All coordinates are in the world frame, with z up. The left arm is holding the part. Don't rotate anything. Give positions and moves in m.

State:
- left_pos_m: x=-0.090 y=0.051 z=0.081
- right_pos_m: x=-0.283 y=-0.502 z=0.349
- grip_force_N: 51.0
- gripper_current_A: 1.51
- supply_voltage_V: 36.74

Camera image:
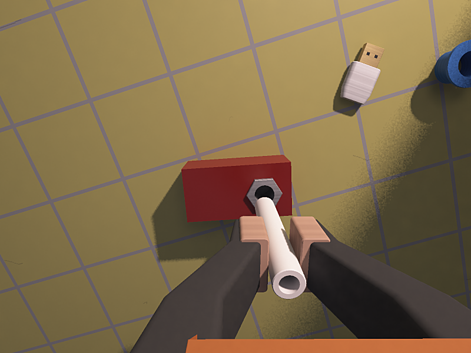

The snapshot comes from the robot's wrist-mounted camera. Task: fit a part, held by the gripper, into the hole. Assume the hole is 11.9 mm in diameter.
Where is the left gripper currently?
x=-0.090 y=0.051 z=0.081

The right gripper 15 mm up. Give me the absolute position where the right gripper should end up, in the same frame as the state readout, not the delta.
x=-0.283 y=-0.502 z=0.364
